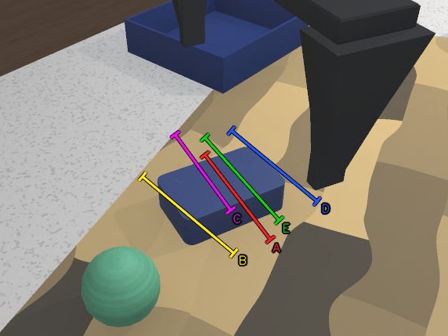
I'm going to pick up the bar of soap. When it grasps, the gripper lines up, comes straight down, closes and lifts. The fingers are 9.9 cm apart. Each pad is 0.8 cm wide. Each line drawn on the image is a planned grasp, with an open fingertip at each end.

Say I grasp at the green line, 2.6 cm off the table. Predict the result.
The fingers miss it, and close on air.
